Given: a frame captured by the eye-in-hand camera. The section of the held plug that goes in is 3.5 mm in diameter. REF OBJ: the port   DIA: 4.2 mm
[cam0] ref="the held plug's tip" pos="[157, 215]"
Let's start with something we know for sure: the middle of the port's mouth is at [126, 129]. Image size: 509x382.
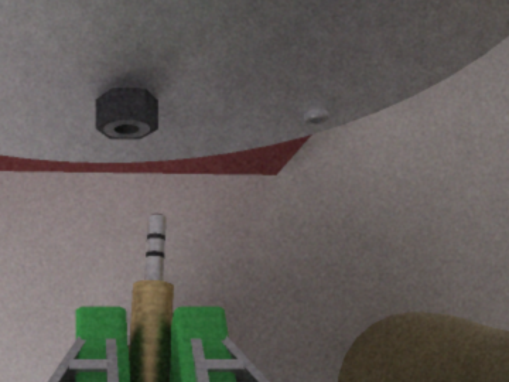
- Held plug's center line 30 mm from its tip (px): [148, 370]
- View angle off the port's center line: 67.9 deg
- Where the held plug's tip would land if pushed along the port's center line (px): [157, 172]

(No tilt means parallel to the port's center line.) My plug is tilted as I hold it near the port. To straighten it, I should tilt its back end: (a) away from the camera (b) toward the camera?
a

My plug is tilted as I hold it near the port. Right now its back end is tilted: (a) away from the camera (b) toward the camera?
b

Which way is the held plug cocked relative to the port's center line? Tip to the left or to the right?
Right

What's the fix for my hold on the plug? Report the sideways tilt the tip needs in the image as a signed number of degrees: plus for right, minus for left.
-3.2°

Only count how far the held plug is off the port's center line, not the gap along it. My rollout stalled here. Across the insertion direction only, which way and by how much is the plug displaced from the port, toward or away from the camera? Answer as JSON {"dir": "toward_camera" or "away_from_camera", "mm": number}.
{"dir": "away_from_camera", "mm": 22.2}
